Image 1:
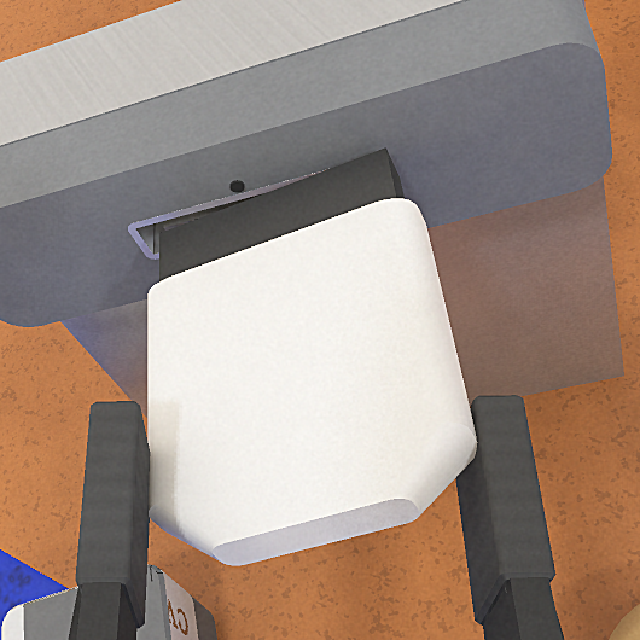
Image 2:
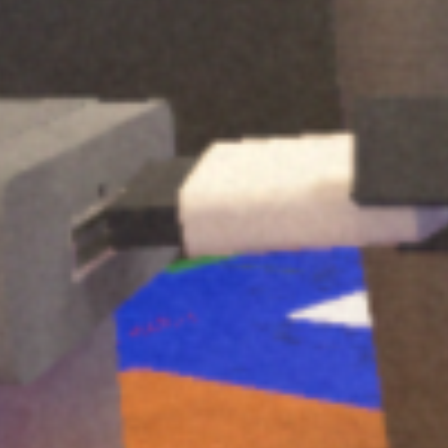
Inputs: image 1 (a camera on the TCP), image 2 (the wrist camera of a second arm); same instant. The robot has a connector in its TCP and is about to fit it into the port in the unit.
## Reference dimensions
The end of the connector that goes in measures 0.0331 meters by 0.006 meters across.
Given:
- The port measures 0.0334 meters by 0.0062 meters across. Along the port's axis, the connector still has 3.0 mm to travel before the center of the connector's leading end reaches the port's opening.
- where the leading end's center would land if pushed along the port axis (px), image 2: (110, 203)
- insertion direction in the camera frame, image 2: [-0.99, 0.02, 0.14]
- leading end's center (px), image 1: (276, 205)

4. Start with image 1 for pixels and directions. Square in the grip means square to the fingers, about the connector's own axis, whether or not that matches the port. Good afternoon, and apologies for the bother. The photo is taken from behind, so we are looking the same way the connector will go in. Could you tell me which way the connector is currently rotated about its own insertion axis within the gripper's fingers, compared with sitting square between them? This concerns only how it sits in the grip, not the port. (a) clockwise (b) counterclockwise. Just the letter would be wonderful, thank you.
b

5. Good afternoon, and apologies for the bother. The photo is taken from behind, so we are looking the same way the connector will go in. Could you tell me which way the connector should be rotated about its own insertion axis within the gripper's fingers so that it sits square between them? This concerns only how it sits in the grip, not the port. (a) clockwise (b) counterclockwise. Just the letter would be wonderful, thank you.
a
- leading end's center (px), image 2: (129, 203)

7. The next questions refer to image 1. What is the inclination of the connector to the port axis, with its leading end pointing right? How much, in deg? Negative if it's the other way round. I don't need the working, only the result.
-2

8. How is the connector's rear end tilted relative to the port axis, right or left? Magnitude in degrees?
right, 2°
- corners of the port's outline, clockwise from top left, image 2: (71, 229), (130, 191), (132, 231), (74, 273)
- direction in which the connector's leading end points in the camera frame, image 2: [-0.99, 0.06, 0.10]

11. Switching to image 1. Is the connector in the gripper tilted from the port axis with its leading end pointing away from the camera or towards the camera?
away

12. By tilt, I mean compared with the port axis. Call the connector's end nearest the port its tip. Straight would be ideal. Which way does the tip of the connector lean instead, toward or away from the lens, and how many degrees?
Away from the lens, 3°
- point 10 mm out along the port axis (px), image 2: (170, 228)
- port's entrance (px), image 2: (103, 230)
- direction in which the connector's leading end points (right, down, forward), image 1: [-0.05, -0.79, 0.61]

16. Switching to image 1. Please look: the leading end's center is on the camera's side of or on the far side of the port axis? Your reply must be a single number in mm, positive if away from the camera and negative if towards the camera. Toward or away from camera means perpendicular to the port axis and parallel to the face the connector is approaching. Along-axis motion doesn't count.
-4.5

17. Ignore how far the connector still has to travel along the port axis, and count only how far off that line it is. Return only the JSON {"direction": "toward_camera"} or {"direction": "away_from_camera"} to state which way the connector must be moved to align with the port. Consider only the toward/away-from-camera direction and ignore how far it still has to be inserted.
{"direction": "away_from_camera"}
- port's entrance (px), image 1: (252, 212)
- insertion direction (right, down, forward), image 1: [-0.02, -0.82, 0.57]
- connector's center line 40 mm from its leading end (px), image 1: (305, 458)

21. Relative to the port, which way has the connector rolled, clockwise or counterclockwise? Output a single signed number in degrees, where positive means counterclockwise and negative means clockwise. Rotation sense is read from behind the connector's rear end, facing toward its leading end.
4
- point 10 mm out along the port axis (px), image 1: (254, 267)
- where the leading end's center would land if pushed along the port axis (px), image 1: (275, 189)
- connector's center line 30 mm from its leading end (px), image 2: (330, 188)
